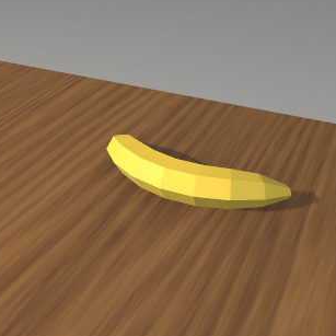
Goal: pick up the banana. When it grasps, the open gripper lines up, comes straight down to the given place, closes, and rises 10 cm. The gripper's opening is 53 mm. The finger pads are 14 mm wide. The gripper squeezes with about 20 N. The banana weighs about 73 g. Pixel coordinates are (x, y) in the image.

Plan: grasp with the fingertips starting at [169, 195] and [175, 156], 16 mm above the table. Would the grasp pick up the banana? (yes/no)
no
